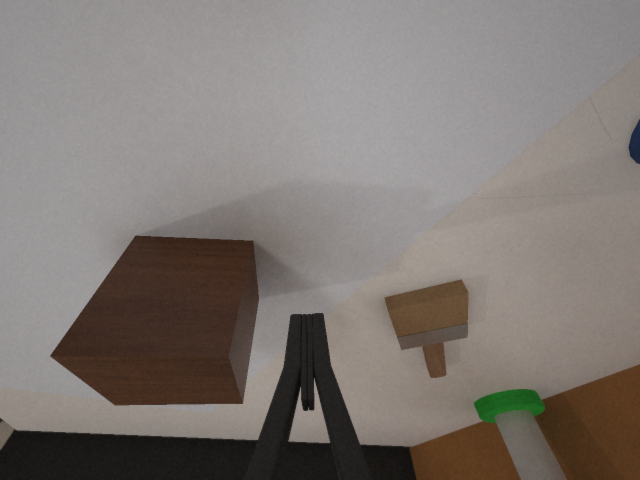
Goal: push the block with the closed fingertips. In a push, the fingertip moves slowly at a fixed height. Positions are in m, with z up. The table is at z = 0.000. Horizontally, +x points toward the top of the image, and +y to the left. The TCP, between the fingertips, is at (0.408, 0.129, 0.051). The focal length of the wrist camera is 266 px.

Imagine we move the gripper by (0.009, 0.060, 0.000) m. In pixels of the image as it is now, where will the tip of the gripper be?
(183, 316)

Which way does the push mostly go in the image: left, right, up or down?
left

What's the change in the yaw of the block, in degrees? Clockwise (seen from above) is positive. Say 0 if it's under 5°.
-32

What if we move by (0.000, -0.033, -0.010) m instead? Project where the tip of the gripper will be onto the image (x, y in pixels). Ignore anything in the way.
(368, 302)

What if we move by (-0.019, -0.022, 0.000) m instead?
(347, 337)

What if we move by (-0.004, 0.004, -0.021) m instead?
(300, 292)

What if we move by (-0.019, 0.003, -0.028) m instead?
(304, 298)

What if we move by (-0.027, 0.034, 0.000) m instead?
(249, 348)

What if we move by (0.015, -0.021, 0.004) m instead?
(350, 310)

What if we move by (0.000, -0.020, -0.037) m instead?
(339, 266)
